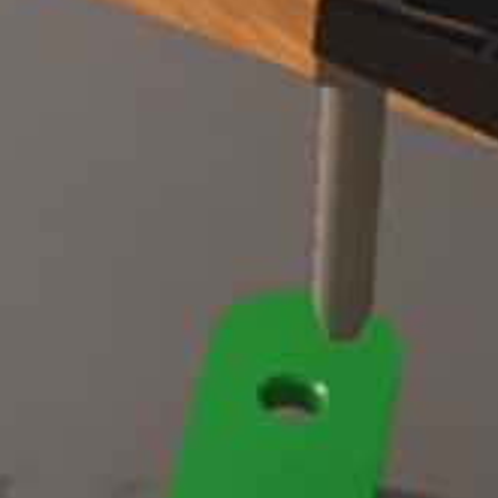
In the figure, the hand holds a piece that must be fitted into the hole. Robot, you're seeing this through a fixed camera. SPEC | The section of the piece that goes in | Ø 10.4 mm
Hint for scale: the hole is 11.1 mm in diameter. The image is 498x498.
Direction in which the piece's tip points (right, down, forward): [0.02, 0.65, 0.76]
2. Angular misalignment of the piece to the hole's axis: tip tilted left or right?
Right
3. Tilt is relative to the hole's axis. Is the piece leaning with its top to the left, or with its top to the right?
Top to the left
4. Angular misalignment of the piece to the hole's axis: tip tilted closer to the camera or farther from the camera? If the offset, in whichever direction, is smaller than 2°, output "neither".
Farther
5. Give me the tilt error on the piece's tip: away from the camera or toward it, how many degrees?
Away from the camera, 5°
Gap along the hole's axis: 18.0 mm
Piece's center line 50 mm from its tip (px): (355, 98)
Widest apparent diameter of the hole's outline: 61 px
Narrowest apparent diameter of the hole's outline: 37 px
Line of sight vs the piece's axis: 48°
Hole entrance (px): (292, 396)
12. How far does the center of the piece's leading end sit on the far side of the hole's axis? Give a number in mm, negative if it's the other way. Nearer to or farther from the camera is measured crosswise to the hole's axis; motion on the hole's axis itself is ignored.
-3.1
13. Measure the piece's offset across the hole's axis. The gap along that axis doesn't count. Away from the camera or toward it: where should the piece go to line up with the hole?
Away from it
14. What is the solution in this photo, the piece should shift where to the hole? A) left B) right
A
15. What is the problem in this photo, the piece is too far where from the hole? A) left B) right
B
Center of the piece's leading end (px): (342, 330)
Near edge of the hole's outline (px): (290, 415)
